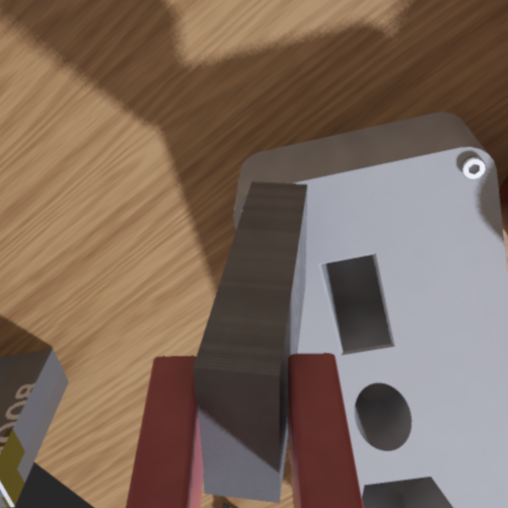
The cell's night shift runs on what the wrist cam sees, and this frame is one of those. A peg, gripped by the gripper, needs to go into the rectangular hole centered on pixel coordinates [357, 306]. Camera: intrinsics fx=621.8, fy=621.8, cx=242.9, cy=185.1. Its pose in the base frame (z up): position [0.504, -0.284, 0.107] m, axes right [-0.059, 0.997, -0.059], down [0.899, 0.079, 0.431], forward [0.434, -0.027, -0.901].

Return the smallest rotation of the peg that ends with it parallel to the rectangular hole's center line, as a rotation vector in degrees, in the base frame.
[-6, -3, 0]
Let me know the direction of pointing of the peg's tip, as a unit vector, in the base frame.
[-0.06, 0.10, -0.99]
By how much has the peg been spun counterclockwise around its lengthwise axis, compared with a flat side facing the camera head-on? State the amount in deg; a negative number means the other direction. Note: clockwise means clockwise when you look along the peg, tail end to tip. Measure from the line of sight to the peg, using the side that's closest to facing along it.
+10
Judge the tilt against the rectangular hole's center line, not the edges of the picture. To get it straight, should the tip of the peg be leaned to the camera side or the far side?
Lean it 2° to the far side.
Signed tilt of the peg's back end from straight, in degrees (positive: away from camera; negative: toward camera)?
+2°
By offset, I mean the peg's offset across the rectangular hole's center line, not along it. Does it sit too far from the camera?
No.
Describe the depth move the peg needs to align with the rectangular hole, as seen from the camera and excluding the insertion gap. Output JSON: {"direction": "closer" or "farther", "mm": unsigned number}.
{"direction": "farther", "mm": 28.9}
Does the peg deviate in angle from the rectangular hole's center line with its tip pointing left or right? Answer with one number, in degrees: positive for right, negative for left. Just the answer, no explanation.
+6
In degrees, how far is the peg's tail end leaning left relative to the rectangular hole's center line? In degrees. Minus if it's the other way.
+6
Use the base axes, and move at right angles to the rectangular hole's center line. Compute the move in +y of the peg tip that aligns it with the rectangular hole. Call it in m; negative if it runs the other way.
+0.0234
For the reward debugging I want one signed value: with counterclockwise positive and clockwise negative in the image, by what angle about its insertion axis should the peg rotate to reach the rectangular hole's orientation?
13°
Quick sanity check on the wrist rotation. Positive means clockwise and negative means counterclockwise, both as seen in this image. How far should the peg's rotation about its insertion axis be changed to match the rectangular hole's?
-13°
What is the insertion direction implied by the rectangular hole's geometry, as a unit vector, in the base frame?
[0.00, 0.00, -1.00]
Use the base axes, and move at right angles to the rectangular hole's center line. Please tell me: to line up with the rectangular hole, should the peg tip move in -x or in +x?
+x
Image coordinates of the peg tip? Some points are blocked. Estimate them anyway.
(279, 235)
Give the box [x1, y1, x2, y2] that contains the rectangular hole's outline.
[321, 255, 392, 353]
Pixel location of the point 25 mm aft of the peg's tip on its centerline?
(266, 300)
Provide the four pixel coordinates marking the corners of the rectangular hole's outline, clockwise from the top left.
(321, 265), (373, 255), (392, 345), (342, 353)
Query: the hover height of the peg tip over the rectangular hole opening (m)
0.0082
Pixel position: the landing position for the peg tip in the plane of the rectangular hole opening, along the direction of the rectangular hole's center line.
(279, 219)
